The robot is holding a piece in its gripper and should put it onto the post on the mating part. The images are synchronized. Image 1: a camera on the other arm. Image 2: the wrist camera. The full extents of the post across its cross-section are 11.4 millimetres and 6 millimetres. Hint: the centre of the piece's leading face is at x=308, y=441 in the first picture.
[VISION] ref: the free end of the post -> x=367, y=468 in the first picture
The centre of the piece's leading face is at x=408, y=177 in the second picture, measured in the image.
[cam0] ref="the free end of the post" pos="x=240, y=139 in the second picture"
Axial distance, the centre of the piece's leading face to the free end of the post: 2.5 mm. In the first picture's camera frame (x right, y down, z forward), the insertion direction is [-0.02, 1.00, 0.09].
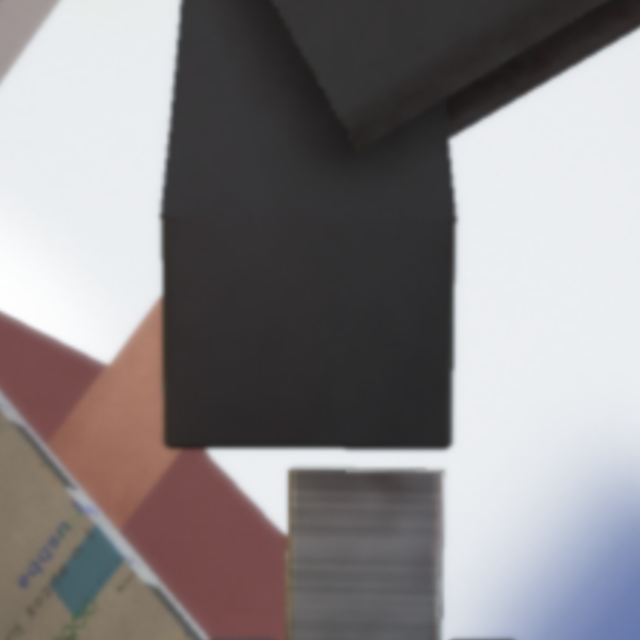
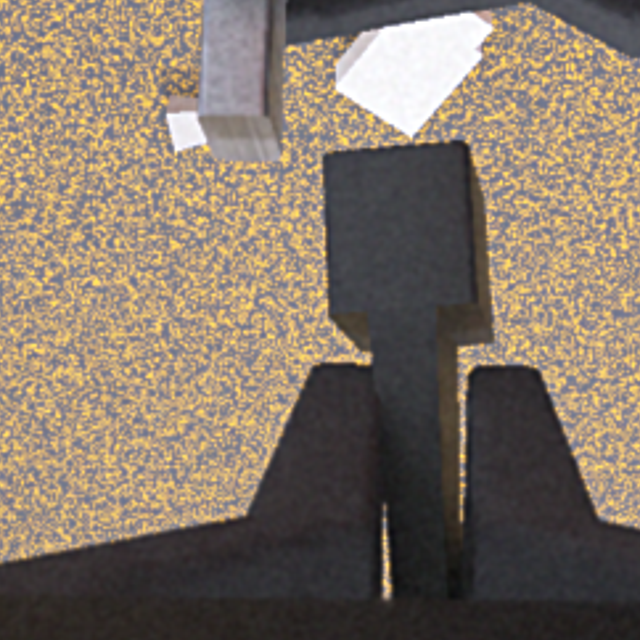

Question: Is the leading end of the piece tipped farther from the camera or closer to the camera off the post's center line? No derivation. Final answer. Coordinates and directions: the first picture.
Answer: farther

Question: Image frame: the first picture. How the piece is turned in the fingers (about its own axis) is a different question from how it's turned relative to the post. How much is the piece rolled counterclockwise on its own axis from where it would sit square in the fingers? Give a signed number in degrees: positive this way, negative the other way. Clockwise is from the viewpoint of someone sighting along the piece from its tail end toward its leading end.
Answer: 7.2

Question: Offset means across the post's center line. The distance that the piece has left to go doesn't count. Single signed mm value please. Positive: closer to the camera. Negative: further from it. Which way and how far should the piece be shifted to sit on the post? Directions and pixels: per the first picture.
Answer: -14.0

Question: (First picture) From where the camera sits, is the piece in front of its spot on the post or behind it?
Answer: in front

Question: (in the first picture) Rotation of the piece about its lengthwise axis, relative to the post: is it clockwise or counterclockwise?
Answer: counterclockwise

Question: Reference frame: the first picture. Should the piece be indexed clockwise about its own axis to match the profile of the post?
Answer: yes
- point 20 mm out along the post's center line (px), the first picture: x=372, y=192
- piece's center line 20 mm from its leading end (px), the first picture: x=309, y=120
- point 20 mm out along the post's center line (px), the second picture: x=231, y=368
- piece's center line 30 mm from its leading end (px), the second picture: x=426, y=523
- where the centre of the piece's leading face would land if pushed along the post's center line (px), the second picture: x=408, y=150
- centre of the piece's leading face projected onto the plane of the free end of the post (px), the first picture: x=307, y=479
